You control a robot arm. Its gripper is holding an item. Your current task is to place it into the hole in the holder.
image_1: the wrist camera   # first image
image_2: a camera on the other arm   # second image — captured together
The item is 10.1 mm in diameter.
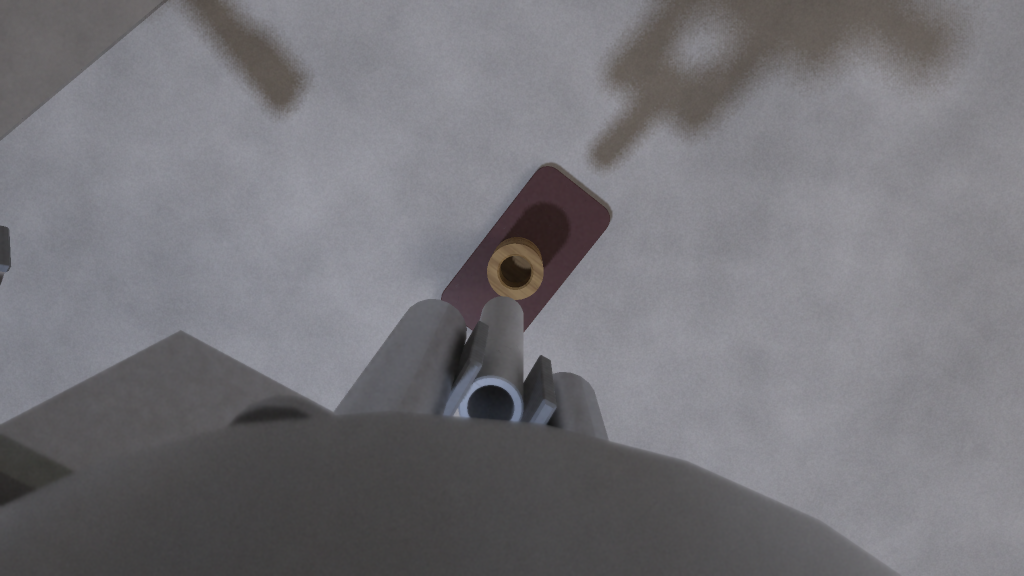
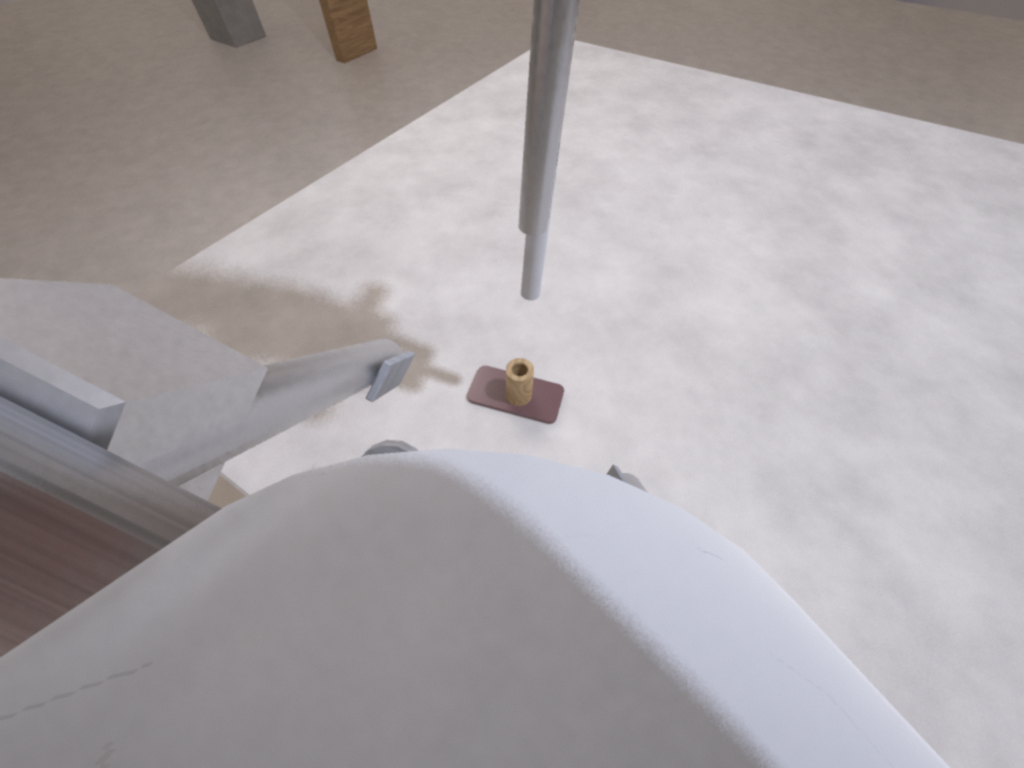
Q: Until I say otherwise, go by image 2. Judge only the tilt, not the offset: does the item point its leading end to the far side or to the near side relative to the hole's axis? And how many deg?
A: Near side, 1°
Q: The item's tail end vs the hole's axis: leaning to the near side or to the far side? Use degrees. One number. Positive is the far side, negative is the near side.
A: 1
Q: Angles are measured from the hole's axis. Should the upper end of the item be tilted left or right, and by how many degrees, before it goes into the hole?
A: Left, 2 degrees
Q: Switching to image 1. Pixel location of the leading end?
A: [502, 317]
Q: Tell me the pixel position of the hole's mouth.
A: [515, 271]
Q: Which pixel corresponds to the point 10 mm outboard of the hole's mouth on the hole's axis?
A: [514, 275]
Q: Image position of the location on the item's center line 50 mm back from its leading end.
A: [494, 379]
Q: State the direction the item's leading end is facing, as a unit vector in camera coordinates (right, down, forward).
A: [0.02, -0.18, 0.98]
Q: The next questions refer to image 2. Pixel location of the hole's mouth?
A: [519, 369]
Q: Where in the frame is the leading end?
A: [530, 293]
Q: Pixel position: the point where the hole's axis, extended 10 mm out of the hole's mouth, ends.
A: [520, 359]
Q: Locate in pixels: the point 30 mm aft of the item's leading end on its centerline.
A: [535, 243]
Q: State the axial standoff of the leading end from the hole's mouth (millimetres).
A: 67.1 mm
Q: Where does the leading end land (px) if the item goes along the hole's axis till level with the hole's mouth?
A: [525, 369]
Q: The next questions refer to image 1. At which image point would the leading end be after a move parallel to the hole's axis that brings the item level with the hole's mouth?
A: [509, 281]
